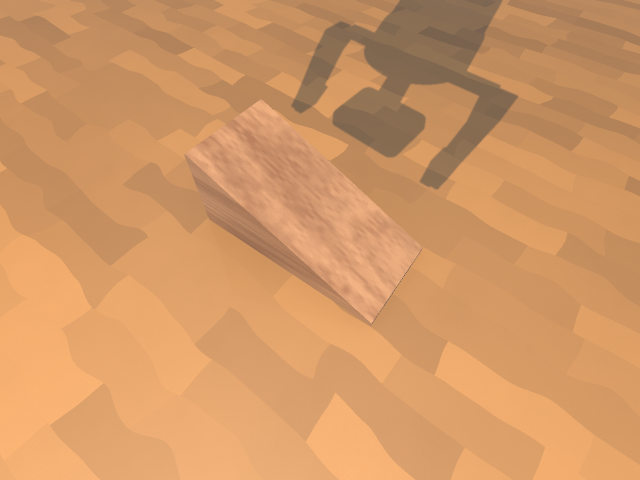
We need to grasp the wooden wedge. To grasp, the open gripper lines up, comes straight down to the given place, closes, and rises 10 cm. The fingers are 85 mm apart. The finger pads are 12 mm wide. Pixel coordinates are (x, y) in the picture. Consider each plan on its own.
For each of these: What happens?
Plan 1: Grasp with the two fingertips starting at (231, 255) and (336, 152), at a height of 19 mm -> It's held firmly, and lifts cleanly.
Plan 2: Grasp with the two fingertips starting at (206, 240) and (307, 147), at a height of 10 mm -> It's held firmly, and lifts cleanly.
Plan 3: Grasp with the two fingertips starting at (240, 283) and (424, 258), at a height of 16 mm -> It slips out of the fingers as they lift.
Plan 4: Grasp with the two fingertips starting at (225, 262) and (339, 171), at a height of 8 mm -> It's held firmly, and lifts cleanly.
